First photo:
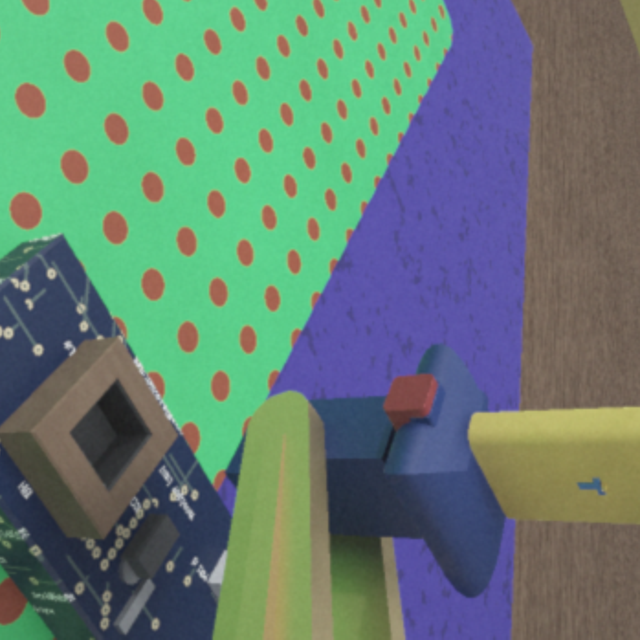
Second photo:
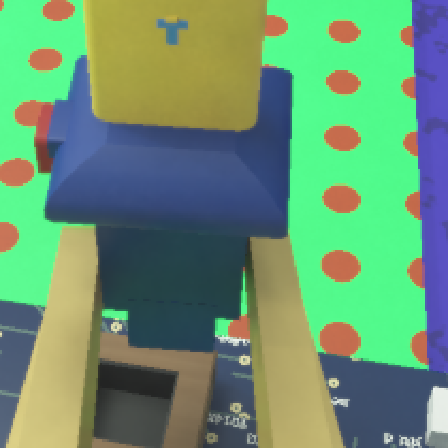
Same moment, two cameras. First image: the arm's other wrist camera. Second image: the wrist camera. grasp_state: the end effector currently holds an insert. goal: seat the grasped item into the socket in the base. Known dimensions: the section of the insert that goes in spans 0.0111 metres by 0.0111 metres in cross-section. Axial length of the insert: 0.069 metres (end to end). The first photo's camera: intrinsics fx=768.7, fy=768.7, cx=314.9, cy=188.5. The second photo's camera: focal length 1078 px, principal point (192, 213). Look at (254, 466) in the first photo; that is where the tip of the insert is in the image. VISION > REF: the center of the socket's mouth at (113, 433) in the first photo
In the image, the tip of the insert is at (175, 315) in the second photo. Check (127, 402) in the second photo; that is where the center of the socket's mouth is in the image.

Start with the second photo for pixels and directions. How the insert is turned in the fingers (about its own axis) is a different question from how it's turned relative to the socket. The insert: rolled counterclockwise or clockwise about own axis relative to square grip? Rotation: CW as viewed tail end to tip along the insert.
clockwise

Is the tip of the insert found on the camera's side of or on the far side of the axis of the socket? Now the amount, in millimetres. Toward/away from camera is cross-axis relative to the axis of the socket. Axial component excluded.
2 mm to the camera's side

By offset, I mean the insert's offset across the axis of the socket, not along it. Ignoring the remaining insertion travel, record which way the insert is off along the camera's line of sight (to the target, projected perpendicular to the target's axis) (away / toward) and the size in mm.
Toward, 2 mm

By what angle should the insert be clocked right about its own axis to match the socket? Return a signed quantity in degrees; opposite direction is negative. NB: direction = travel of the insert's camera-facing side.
-6

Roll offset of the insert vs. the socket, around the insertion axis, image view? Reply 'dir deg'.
ccw 6

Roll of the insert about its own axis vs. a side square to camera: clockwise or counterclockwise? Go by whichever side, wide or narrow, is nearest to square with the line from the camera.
clockwise
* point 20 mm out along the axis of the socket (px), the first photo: (199, 431)
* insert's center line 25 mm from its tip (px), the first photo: (392, 466)
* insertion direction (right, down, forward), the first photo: [-0.84, 0.19, 0.52]
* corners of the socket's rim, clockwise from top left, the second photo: (97, 360), (175, 374), (159, 447), (77, 432)
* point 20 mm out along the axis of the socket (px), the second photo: (122, 333)
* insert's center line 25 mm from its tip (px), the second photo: (175, 197)
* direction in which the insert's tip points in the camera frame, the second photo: [-0.01, 0.62, 0.79]
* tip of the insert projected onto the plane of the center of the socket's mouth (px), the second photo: (175, 412)
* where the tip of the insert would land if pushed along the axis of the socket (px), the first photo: (132, 466)

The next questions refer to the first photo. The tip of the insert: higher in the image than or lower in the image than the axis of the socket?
lower

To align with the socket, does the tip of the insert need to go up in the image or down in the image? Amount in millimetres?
6 mm up
